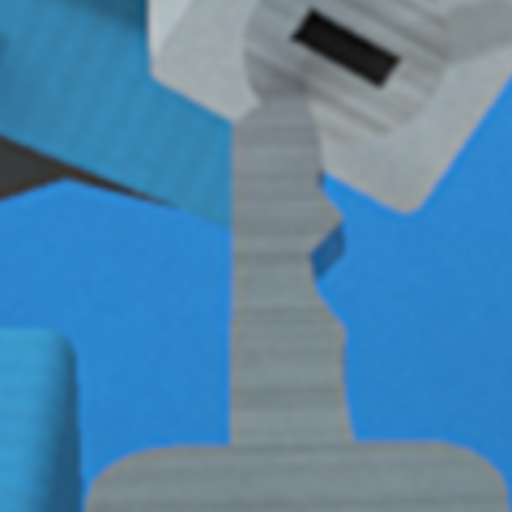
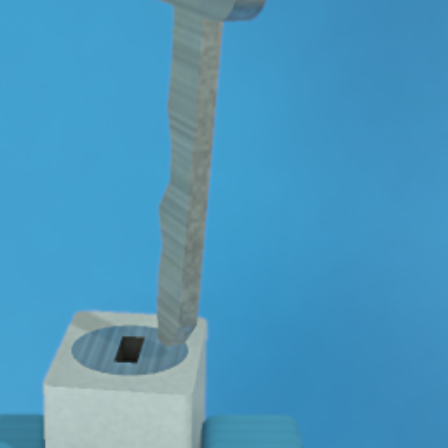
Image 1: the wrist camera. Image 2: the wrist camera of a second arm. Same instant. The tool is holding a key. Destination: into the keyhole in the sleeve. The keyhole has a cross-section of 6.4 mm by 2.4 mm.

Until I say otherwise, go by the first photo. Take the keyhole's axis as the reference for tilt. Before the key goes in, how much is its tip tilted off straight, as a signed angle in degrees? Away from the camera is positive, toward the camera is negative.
-2°
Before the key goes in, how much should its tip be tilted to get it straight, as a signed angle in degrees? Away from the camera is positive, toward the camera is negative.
+2°
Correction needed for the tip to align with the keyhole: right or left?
Right
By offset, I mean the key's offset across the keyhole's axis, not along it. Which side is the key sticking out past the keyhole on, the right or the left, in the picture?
left
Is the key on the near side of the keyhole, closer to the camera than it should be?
No
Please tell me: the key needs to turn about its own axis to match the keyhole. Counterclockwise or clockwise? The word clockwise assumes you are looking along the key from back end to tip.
Clockwise
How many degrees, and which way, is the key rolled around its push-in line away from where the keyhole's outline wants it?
33° counterclockwise.
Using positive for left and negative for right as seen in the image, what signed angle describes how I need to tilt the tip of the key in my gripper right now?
3°
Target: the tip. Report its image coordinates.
(286, 111)
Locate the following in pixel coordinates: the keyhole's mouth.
(346, 48)
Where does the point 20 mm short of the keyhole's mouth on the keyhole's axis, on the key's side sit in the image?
(376, 215)
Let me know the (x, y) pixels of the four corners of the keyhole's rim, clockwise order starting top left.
(310, 5), (403, 57), (380, 90), (288, 38)
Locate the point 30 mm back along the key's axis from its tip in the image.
(294, 421)
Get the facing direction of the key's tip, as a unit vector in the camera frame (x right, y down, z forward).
[-0.02, -0.32, 0.95]
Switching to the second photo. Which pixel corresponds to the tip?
(171, 341)
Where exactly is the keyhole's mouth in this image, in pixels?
(129, 349)
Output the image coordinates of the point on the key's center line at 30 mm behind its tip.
(194, 50)
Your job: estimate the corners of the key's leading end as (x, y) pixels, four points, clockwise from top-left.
(157, 338), (176, 335), (184, 343), (166, 346)
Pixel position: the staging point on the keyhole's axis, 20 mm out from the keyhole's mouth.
(129, 163)
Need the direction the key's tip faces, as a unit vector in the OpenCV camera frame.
[-0.06, 0.96, 0.28]
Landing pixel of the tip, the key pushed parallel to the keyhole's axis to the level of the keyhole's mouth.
(171, 358)
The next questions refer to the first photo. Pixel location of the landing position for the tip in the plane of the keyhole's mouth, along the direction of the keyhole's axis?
(285, 97)
